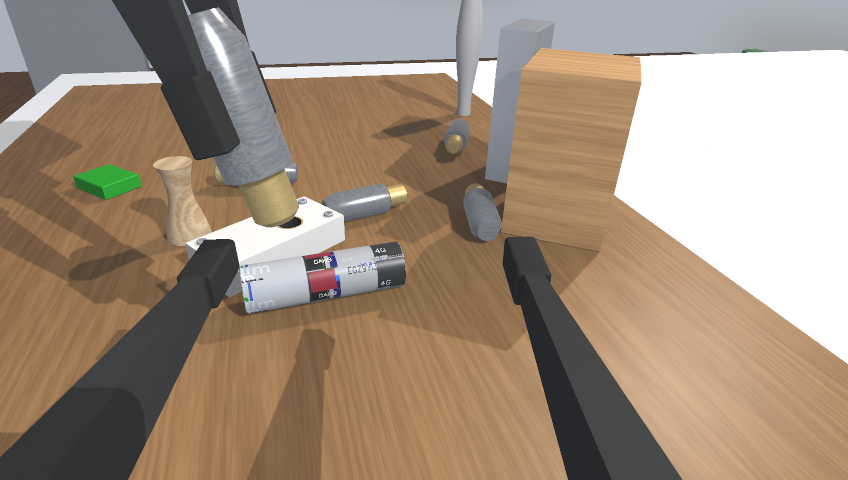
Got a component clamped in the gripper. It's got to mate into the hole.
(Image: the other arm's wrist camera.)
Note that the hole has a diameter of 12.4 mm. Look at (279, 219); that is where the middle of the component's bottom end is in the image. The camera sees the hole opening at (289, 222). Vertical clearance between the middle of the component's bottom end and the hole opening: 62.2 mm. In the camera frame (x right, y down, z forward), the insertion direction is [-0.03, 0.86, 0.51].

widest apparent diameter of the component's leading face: 33 px
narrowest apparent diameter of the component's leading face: 11 px
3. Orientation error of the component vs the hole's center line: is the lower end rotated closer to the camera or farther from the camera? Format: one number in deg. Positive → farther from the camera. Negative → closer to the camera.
-7
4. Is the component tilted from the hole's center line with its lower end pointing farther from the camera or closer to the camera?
closer
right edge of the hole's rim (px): (301, 221)
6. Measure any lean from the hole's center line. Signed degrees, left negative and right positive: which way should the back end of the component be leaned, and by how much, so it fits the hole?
+14°
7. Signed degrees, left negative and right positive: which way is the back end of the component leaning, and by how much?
-14°
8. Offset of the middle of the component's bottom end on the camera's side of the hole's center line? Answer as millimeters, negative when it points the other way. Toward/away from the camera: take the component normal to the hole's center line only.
114.3
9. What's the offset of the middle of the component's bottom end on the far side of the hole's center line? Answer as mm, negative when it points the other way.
-114.3
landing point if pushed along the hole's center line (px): (300, 389)
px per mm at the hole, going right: 2.0
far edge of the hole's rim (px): (288, 216)
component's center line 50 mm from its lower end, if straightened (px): (253, 10)
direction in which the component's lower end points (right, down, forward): [0.24, 0.85, 0.46]
